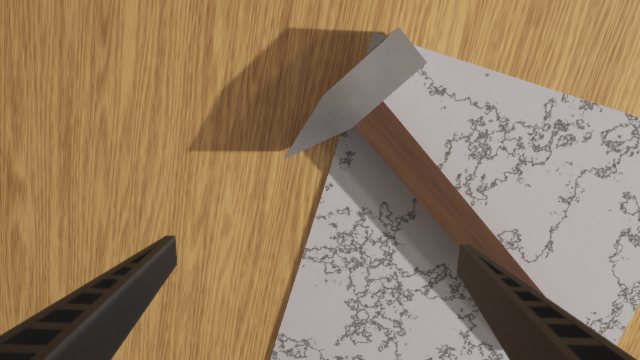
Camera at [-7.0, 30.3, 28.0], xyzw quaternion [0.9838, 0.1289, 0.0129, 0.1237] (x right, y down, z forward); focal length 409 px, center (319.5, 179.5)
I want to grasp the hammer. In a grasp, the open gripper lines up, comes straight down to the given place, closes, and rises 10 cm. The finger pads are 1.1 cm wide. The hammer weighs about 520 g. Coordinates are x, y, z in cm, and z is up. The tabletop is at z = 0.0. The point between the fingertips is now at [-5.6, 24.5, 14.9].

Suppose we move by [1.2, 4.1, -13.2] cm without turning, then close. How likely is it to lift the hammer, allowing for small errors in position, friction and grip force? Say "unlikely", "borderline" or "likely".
borderline

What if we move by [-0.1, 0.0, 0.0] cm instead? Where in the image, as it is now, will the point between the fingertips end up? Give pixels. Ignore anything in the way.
[315, 253]

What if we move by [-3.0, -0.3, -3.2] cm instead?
[248, 211]
